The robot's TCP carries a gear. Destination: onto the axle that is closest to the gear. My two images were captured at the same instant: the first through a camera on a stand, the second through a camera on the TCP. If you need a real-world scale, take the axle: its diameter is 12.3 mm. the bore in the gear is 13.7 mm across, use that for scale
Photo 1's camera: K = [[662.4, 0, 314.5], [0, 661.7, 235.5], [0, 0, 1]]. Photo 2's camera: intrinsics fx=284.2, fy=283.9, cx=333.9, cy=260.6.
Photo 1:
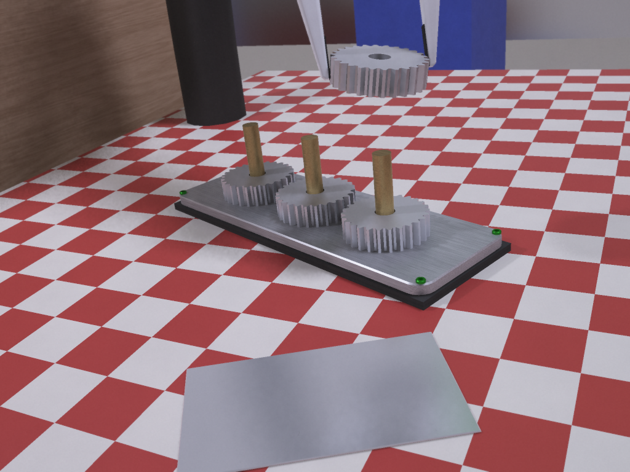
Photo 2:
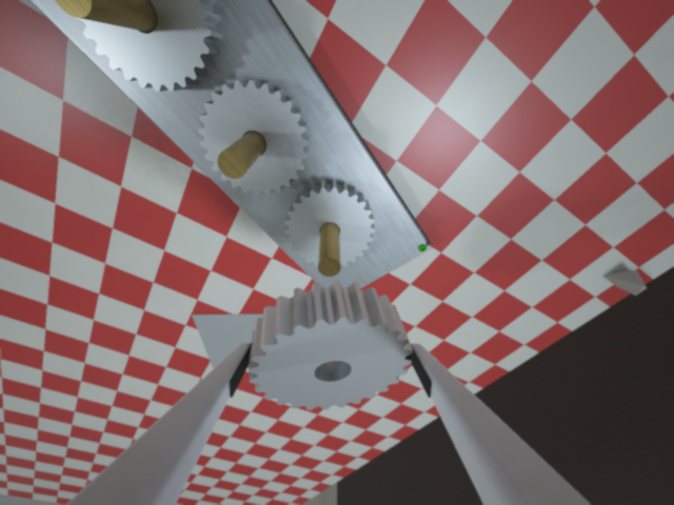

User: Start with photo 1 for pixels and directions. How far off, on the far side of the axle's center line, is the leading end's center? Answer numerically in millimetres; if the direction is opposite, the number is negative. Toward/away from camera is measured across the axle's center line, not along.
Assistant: -1.6
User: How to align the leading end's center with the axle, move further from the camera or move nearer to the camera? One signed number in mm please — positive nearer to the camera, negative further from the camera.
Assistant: -1.6
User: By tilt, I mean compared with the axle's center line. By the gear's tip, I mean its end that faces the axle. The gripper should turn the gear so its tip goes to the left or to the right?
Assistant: So the tip goes to the right.
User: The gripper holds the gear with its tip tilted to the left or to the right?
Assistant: The tip is tilted to the left.
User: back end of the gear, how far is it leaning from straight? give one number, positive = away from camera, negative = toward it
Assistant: -3°
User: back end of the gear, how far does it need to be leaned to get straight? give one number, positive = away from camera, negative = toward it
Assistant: +3°
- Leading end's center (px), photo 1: (377, 83)
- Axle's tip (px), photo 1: (381, 152)
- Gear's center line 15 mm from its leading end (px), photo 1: (379, 58)
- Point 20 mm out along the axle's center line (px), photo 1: (379, 122)
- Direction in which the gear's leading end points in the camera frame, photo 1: [-0.03, 0.87, 0.49]
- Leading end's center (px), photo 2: (328, 334)
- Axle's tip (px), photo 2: (329, 267)
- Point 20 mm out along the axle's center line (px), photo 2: (329, 291)
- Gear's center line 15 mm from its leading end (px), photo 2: (332, 368)
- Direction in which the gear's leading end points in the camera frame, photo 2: [-0.12, -0.62, 0.78]
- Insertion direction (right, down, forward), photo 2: [-0.01, -0.56, 0.83]
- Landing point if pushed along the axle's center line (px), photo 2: (329, 270)
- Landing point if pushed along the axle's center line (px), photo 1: (381, 153)
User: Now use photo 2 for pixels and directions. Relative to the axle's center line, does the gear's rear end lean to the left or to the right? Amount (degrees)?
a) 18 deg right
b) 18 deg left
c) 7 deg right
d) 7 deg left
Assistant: c
